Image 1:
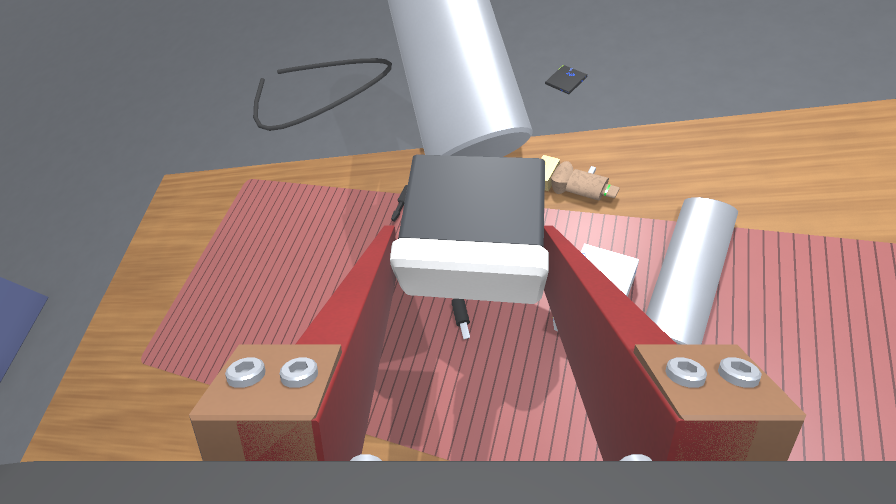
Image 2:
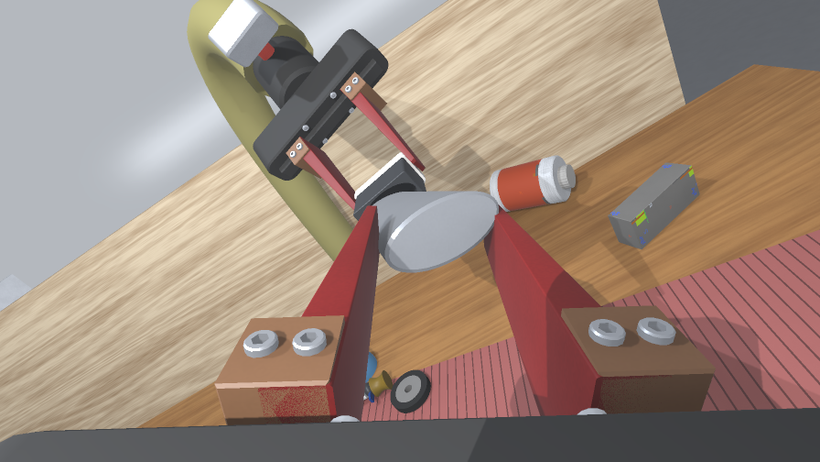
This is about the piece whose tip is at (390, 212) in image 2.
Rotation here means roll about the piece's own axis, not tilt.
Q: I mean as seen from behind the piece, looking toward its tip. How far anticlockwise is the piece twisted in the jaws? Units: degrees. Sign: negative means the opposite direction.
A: 25.0

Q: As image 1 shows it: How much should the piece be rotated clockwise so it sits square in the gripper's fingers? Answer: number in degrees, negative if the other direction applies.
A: -25.0

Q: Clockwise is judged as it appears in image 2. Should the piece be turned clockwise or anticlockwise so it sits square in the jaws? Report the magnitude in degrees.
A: Clockwise, 25.0 deg
